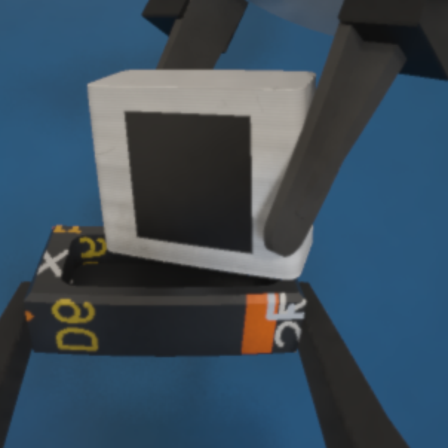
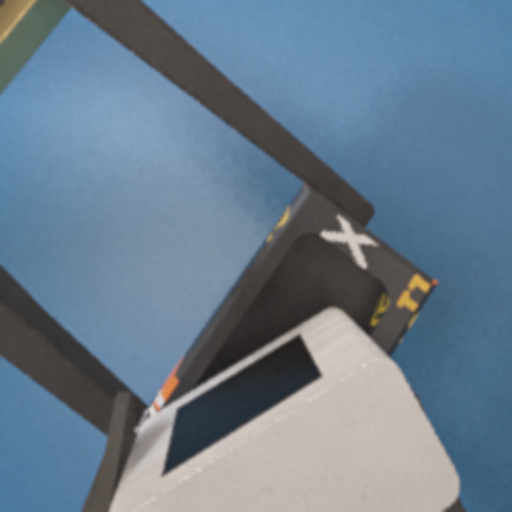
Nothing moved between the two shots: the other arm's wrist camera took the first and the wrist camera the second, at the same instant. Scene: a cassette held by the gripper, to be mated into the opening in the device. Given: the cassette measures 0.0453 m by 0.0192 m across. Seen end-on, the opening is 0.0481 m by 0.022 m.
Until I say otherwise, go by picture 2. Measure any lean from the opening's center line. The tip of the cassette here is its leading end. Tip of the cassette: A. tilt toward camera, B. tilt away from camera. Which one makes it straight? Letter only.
A

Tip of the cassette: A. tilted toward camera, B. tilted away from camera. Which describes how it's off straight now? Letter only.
B

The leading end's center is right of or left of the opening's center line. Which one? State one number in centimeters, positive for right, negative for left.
-0.34

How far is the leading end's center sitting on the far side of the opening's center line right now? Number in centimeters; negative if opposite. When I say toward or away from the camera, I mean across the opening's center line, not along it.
0.83

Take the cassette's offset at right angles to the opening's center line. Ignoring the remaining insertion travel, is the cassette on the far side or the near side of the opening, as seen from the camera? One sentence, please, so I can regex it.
It is on the far side.

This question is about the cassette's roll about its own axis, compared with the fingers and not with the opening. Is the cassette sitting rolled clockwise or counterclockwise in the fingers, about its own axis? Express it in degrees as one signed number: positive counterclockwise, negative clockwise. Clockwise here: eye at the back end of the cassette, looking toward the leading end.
28.5

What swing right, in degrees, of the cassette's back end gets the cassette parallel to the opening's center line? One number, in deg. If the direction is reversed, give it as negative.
-4.6

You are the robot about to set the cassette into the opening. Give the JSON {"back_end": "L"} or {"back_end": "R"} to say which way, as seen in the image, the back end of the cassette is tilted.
{"back_end": "R"}

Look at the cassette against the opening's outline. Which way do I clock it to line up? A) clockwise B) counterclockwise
B

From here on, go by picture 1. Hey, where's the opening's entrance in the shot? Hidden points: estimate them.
(170, 259)

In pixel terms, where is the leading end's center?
(208, 245)

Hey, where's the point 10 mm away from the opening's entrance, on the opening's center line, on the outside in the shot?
(170, 220)

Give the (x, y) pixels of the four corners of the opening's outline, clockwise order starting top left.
(73, 234), (266, 234), (284, 285), (57, 285)

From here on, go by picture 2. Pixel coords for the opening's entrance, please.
(281, 361)

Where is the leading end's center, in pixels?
(263, 412)

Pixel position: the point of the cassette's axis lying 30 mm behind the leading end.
(275, 485)

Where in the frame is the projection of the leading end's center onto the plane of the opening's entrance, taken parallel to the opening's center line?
(263, 407)

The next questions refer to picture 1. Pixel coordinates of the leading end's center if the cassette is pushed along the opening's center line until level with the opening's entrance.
(208, 254)
